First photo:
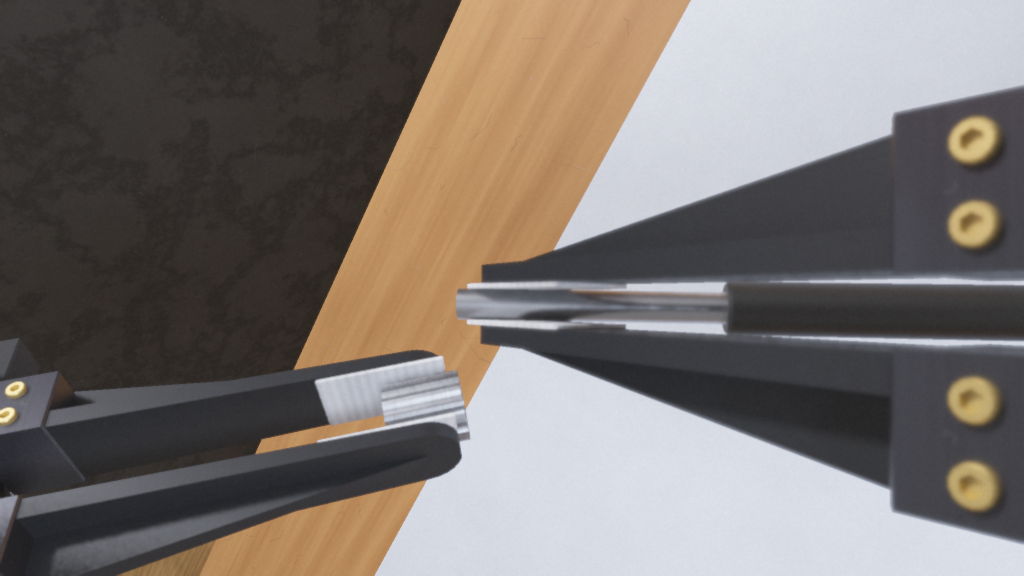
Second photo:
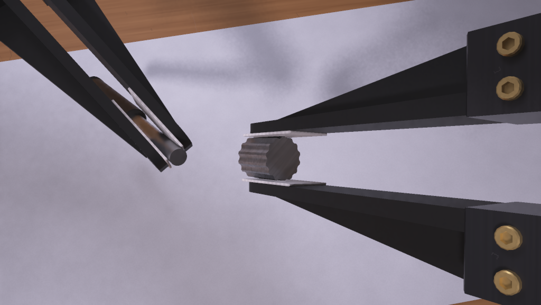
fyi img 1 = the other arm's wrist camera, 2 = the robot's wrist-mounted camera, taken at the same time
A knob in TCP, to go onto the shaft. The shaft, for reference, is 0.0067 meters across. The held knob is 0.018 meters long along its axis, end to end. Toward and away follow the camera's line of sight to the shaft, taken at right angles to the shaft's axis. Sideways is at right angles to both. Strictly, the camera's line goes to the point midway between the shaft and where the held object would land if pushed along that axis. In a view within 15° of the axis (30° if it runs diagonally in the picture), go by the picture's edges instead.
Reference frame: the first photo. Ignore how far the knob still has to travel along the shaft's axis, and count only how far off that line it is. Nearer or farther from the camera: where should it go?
nearer

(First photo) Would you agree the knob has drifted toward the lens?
No

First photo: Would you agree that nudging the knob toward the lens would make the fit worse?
No

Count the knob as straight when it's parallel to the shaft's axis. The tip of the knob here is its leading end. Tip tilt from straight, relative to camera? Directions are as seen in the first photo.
10° away from the camera.

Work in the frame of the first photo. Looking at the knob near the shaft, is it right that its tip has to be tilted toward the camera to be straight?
Yes

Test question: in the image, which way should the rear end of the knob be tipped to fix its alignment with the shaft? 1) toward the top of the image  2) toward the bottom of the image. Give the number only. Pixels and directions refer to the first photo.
1

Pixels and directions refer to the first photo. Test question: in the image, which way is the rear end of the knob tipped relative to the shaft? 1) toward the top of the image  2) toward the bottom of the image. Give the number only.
2

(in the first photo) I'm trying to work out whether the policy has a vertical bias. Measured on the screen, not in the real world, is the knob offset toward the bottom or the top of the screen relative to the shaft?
Bottom

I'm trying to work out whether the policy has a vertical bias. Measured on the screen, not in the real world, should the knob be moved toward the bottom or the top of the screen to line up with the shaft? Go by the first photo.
Top

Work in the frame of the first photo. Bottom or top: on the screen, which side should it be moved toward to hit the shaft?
top
